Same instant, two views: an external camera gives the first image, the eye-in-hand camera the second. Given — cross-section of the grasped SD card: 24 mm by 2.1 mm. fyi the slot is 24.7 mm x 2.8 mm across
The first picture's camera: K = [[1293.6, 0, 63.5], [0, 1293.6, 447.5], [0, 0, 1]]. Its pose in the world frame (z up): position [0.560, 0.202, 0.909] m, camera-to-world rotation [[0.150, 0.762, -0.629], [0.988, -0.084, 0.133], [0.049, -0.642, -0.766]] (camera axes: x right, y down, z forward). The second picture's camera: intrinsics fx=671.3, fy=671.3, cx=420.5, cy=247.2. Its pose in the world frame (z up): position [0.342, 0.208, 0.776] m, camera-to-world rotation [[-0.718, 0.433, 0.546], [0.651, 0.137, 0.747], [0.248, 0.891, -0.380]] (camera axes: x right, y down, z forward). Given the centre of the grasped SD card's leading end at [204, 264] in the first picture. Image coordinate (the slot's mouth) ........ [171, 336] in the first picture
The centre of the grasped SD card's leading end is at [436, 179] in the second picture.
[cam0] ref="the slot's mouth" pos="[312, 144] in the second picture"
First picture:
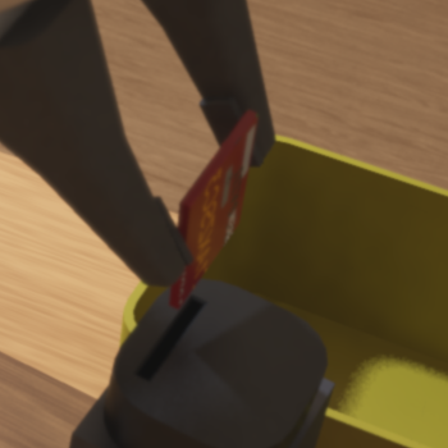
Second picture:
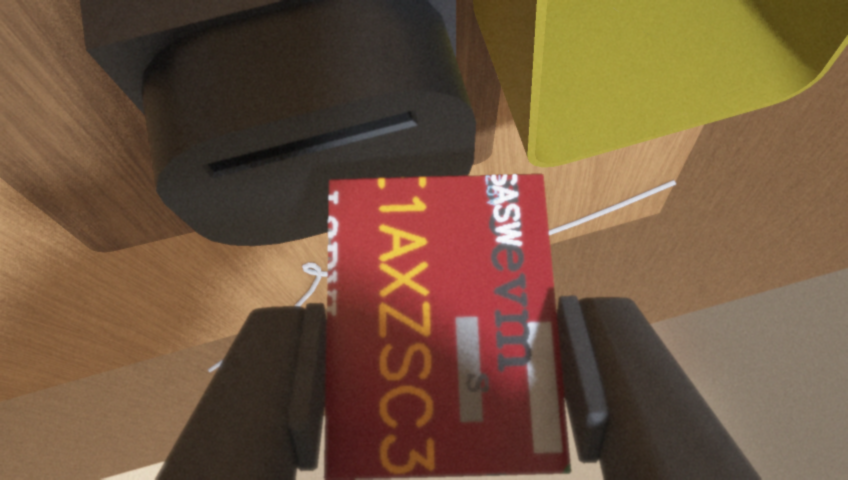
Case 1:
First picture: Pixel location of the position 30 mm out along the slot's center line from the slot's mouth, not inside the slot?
[202, 221]
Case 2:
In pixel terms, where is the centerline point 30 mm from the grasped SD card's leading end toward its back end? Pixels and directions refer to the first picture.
[218, 164]
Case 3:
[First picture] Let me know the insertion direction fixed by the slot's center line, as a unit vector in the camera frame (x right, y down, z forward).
[-0.12, 0.61, 0.79]
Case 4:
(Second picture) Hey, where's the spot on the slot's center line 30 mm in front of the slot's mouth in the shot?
[370, 393]
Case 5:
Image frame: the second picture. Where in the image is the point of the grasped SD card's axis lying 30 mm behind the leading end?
[446, 455]
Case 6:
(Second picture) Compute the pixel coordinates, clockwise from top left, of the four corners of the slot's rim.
[206, 166], [412, 112], [413, 124], [214, 175]
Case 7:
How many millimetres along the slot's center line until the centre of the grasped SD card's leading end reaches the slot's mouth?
8.8 mm
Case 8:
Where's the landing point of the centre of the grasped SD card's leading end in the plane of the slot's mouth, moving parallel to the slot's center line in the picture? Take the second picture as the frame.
[416, 113]
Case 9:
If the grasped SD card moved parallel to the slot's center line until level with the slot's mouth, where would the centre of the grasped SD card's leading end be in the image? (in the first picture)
[195, 295]
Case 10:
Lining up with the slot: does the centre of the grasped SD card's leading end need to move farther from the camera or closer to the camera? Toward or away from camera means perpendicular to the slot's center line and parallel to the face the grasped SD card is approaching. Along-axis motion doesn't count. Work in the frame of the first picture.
closer
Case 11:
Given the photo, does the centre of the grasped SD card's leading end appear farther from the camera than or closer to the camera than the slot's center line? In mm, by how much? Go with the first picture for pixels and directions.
farther, 12.7 mm
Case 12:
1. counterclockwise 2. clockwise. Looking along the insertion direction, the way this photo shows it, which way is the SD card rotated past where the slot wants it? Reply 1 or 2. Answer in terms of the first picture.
2
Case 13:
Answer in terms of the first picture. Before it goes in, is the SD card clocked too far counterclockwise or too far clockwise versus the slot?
clockwise
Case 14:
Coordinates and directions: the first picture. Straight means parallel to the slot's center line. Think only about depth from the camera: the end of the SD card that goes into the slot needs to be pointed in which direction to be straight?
Toward the camera
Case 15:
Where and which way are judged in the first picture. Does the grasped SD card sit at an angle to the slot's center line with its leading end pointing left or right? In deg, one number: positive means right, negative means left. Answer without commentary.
4
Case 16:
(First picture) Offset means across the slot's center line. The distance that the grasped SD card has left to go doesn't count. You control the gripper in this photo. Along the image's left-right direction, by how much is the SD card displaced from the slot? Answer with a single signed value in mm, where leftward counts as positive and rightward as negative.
-2.4 mm
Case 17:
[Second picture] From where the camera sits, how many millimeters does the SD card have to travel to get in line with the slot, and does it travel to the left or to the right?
12.9 mm, to the left
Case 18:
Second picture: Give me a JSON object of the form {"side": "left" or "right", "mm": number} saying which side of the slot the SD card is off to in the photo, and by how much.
{"side": "right", "mm": 12.9}
